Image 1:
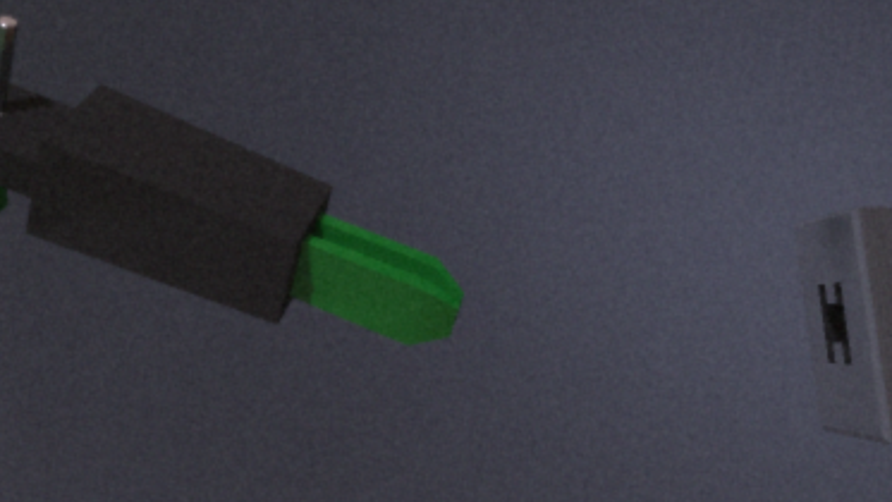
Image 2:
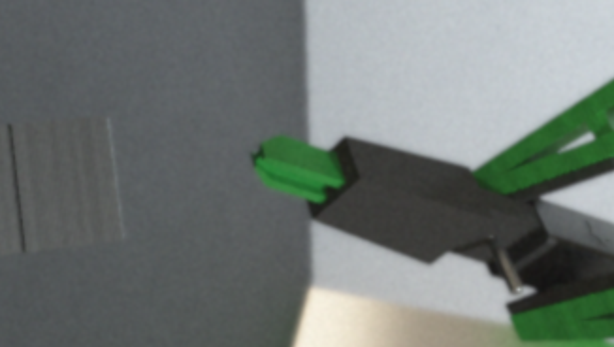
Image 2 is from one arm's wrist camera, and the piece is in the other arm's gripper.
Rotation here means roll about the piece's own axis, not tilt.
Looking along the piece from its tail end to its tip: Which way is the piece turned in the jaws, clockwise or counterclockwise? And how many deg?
17° clockwise

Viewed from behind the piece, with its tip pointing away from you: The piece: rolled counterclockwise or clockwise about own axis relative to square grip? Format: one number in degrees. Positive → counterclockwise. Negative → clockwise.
-17

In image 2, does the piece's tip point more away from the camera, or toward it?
toward
